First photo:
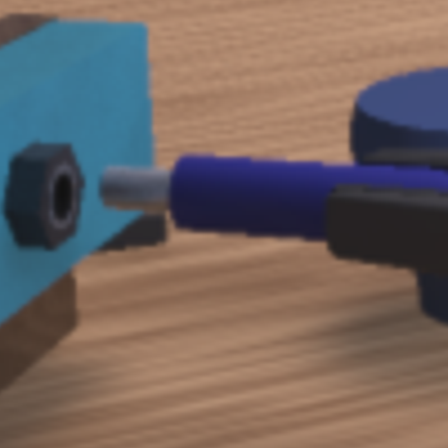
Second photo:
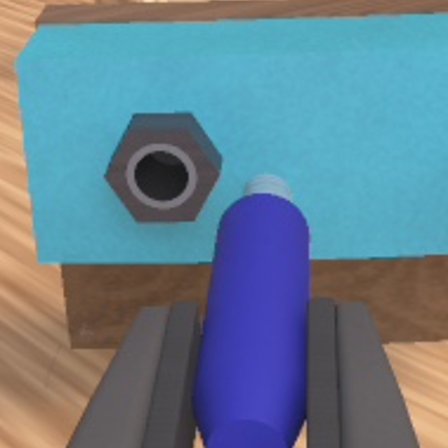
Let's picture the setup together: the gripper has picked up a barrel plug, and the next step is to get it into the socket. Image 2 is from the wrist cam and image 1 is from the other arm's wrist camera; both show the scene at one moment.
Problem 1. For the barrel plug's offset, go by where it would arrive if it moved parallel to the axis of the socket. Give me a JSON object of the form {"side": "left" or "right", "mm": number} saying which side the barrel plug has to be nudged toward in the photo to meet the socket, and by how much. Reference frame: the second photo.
{"side": "left", "mm": 12.0}

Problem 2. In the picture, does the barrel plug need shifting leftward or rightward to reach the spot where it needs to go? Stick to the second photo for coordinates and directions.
It needs shifting leftward.
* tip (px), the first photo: (104, 186)
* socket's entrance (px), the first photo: (62, 196)
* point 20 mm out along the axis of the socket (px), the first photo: (213, 208)
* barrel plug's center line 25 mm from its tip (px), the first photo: (287, 199)
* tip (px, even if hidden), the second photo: (266, 193)
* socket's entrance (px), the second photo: (161, 176)
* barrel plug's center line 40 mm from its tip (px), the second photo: (252, 379)
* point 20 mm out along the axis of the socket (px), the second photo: (139, 254)
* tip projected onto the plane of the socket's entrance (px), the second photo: (266, 192)
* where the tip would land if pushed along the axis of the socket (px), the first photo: (103, 186)

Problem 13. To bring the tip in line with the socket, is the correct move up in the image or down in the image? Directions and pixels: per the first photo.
down
